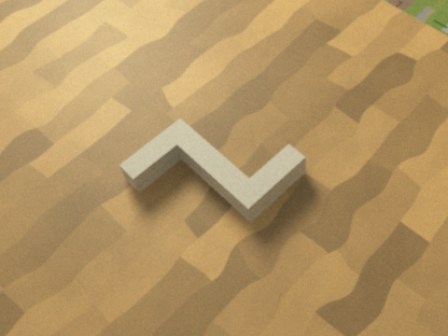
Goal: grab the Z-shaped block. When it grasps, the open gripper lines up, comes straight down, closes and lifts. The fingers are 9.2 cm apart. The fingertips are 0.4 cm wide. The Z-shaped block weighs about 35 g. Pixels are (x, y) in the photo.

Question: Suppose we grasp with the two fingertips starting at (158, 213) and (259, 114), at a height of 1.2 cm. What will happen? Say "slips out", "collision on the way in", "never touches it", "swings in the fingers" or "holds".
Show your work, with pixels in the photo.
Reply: Way in: clear.
The fingers overlap it by 0.5 cm from their tips.
Width at the pads: 1.4 cm
Once gripped, the pads press on it about 5° from head-on.
Weight: about 35 g
Center of mass: (214, 168), 0.3 cm horizontally from the middle of where it's gripped
The pads can hold that.
Answer: holds
